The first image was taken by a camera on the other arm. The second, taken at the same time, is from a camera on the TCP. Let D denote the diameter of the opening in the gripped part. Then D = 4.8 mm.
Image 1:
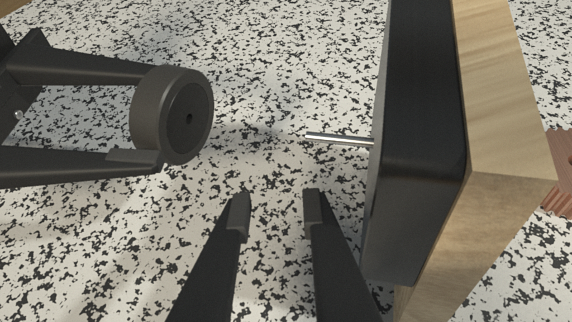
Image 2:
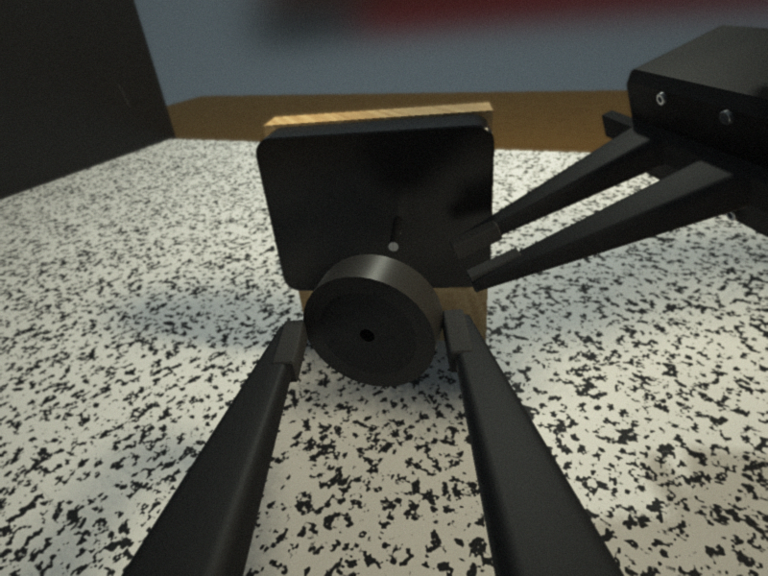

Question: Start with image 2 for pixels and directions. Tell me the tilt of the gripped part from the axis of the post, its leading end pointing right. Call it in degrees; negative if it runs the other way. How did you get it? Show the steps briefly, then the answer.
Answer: Leading end at [380, 309]
10 mm back along its center line: [370, 328]
If it were straight, that would be at [376, 327]
The difference has a component of 5.8 px left
At about 3.24 px/mm, that's 5.8 / 3.24 = 1.8 mm
Its rear end leans asin(1.8 / 10) = 10° that way, so its leading end points right
Answer: 10
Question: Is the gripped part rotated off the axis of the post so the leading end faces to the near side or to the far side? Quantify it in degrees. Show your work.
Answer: If it were straight, the gripped part would be seen about 35° from end-on
It's seen about 40° from end-on
Its rear end leans 40 - 35 = 5° to the far side, so its leading end points to the near side
Answer: near side, 5 degrees
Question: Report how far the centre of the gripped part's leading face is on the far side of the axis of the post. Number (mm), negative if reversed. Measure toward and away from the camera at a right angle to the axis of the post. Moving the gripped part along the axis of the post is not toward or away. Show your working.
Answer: Image 2: leading end at [380, 309], post at [393, 246]
Image 1: leading end at [189, 119], post at [306, 136]
Let g be the gap along the axis, d the offset away from image 2's camera, and s the offset to the right in image 2
s ≈ -0.8 mm
In image 2 it looks 20.8 mm out along the axis: 0.46 g + 0.89 d = 20.8
In image 1 it looks 50.5 mm out along the axis: 0.99 g - 0.12 d + 0.06 s = 50.5
Solving: g = 50.7 mm, d = -2.8 mm
Answer: -2.8
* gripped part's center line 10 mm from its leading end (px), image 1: [169, 114]
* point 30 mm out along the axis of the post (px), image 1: [236, 128]
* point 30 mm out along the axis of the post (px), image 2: [386, 284]
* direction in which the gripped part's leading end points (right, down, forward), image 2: [0.28, -0.53, 0.80]
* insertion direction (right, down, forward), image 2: [0.09, -0.51, 0.85]
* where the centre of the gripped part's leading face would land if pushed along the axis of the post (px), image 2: [392, 240]
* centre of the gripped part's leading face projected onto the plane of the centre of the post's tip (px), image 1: [305, 130]
